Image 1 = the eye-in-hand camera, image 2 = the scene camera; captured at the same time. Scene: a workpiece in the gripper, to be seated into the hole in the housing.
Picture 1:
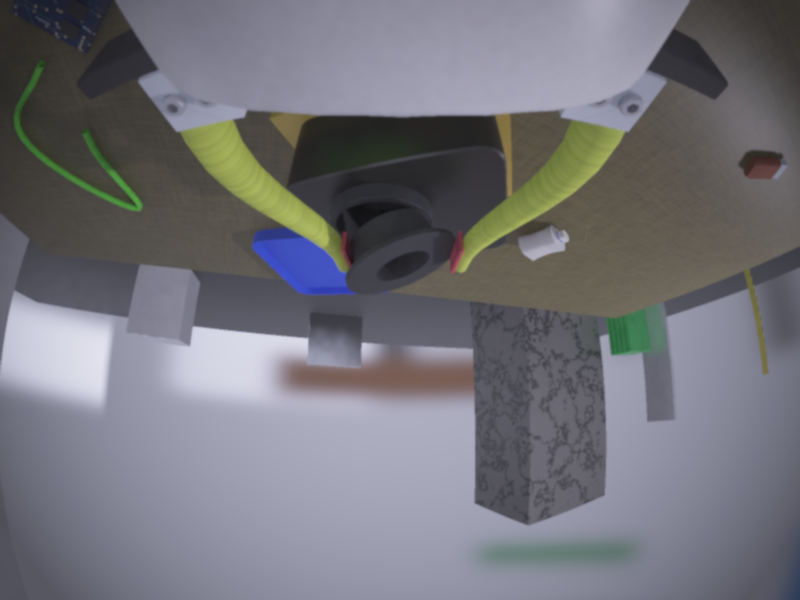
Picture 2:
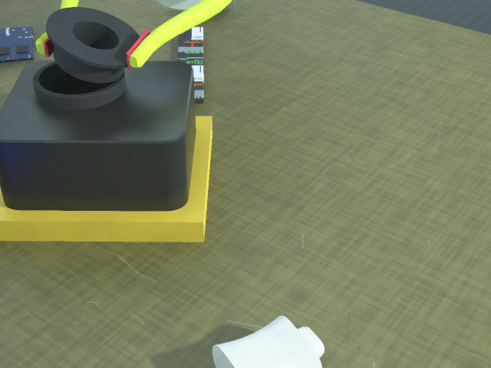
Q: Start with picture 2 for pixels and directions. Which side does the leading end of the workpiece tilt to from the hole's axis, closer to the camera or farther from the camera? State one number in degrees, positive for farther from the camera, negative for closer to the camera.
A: +11
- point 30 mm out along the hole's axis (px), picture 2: (71, 24)
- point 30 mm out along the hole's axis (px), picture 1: (379, 285)
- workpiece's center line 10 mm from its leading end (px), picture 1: (397, 253)
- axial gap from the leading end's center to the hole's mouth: 7.3 mm
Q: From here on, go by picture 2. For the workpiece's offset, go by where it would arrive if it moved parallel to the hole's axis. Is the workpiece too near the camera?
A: No
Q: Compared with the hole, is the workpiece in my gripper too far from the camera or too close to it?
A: It's too far from the camera.
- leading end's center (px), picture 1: (389, 235)
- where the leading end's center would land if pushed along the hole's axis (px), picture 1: (389, 221)
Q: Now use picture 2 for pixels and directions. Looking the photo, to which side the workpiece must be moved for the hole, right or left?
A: Left
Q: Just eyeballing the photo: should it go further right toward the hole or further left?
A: It should go further left.
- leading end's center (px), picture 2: (88, 60)
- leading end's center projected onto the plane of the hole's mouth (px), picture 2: (90, 72)
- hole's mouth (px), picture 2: (78, 75)
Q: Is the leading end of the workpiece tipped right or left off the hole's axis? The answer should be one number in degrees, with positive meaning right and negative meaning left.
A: -19
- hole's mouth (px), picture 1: (380, 226)
